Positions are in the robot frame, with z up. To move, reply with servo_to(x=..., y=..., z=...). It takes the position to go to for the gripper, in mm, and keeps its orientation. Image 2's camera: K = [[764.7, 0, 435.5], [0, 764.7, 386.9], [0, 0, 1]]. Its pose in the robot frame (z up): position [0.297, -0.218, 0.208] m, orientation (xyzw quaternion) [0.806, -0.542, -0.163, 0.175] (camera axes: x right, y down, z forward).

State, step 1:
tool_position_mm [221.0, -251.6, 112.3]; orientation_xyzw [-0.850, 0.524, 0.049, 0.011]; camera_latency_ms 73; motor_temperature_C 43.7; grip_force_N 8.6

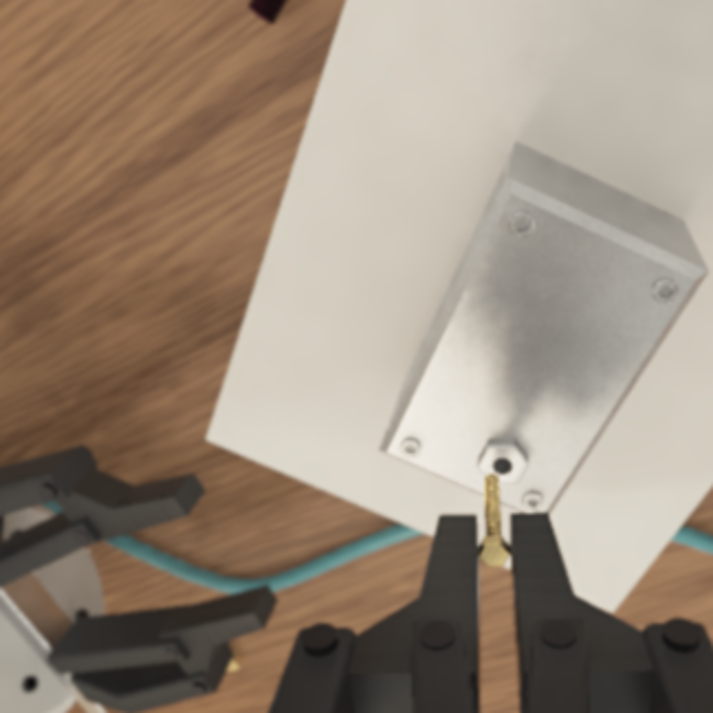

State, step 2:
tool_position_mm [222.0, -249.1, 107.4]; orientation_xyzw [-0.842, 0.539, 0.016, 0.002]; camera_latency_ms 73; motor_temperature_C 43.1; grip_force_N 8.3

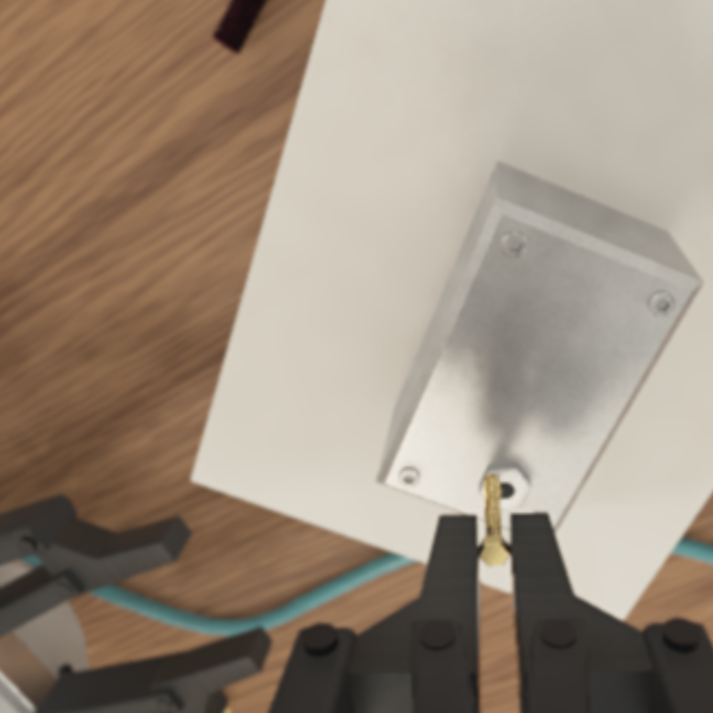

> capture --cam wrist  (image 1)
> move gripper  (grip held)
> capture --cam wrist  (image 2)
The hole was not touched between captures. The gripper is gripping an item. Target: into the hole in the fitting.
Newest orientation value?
[-0.842, 0.539, 0.016, 0.002]

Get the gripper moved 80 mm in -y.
servo_to(x=222.0, y=-329.1, z=107.4)
